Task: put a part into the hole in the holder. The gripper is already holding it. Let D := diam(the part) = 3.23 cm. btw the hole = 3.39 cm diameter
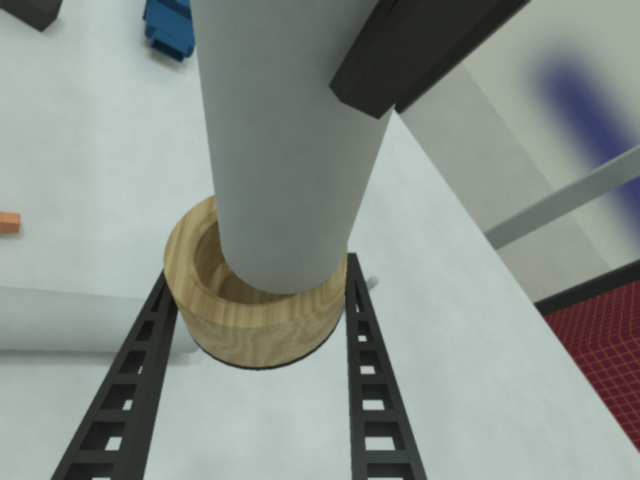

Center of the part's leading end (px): [283, 236]
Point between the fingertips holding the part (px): [300, 34]
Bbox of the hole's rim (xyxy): [192, 201, 319, 299]
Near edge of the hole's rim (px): [262, 299]
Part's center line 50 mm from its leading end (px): [299, 87]
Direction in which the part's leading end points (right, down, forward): [-0.12, 0.50, 0.86]
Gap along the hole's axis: 0.46 cm
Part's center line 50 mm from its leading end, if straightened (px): [267, 55]
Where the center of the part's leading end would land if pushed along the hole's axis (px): [284, 248]
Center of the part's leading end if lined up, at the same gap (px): [254, 235]
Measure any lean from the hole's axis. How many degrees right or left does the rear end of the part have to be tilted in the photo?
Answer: 5° left.
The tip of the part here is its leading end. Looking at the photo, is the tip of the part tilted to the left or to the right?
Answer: To the left.
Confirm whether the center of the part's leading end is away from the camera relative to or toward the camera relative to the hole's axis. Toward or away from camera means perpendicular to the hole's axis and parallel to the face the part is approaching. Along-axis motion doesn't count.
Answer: Toward
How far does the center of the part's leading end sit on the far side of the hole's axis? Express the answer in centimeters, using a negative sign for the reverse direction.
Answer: -0.18
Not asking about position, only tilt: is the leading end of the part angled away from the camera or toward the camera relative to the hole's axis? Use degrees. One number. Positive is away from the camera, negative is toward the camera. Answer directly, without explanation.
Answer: 11
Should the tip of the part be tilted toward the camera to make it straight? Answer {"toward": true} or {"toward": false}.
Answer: {"toward": true}
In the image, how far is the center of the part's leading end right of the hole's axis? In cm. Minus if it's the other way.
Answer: 0.74
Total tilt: 12°
